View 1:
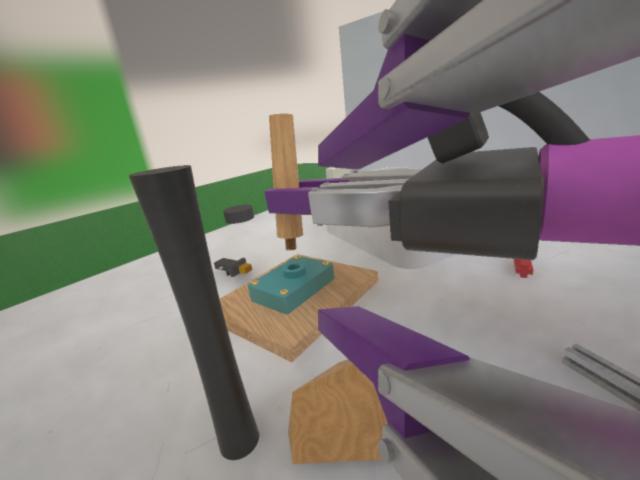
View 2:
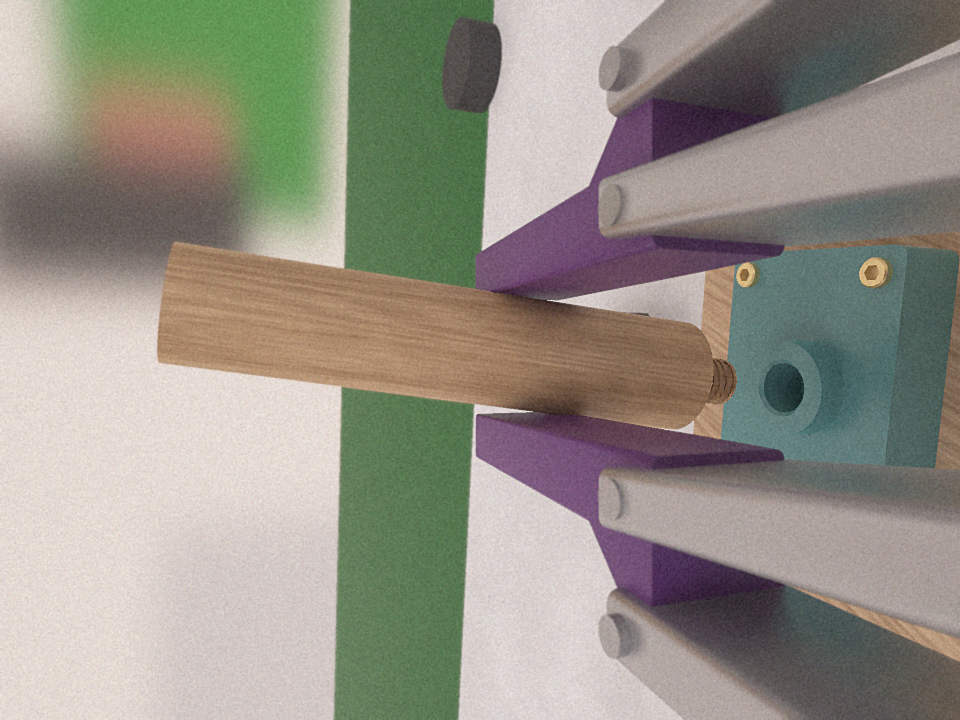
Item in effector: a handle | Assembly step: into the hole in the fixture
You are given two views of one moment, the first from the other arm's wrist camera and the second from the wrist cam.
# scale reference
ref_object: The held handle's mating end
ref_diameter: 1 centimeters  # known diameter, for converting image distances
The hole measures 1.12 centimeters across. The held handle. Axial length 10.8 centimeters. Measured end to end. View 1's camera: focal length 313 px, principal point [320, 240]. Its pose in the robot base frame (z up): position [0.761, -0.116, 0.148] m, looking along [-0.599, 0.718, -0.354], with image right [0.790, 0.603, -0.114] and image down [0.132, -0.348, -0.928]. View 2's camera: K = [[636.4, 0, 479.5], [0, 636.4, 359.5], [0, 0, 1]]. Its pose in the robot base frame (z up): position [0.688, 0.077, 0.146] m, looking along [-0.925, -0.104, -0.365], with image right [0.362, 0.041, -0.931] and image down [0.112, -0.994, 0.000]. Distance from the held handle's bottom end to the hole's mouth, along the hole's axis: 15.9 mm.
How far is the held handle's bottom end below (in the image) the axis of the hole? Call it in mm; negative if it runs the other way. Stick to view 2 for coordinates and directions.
-1.5
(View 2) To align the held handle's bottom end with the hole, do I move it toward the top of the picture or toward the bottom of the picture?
Down
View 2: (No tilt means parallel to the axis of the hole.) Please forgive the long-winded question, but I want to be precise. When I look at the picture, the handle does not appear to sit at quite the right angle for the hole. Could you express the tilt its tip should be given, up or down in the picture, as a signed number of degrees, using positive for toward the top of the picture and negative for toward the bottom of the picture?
+7.2°
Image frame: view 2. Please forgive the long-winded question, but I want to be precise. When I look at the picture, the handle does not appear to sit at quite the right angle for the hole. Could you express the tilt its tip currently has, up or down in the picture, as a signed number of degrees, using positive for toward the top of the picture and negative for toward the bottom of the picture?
-7.2°
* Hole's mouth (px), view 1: [293, 266]
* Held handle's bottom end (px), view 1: [291, 249]
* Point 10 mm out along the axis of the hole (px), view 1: [291, 256]
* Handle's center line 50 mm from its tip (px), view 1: [286, 190]
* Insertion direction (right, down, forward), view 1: [0.11, 0.93, 0.35]
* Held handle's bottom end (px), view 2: [721, 382]
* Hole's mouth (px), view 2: [780, 387]
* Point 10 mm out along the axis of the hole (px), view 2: [745, 388]
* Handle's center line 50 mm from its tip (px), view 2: [509, 351]
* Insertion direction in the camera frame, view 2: [0.93, 0.00, 0.36]
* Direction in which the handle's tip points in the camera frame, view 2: [0.92, 0.13, 0.36]
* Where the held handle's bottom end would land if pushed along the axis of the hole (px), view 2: [777, 381]
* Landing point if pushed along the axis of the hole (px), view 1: [293, 265]
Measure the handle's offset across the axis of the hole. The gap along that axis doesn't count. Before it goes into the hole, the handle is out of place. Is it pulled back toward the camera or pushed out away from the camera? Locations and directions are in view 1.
Pushed out
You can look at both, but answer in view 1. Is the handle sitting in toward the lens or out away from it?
out
